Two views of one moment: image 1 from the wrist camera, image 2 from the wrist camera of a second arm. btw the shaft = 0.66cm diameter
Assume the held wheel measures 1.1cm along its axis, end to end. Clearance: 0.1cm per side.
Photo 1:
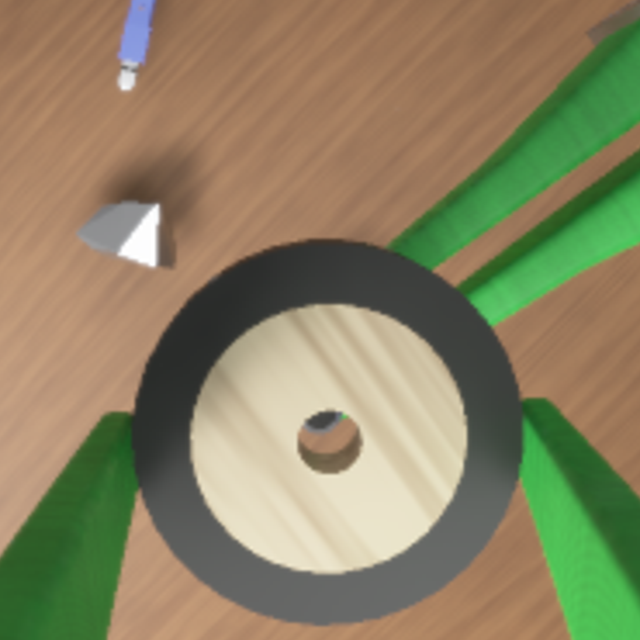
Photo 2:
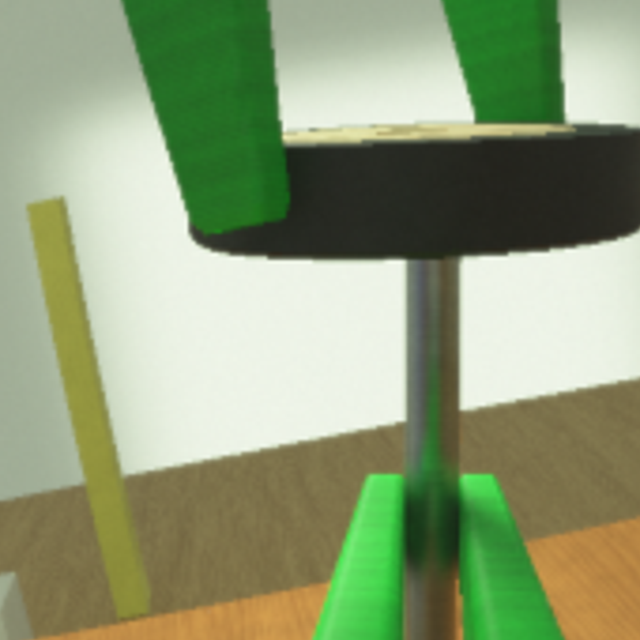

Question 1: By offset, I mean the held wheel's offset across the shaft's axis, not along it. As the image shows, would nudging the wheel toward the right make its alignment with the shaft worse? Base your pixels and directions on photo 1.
Yes
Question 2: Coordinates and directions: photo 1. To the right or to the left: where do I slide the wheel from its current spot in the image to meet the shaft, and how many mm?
To the left, 1 mm
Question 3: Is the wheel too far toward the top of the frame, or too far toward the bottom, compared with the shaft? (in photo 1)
Too far toward the bottom
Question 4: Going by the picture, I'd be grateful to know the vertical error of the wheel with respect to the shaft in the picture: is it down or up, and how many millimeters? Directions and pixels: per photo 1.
Down, 1 mm
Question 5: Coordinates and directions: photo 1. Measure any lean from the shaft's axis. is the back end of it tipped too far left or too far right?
right
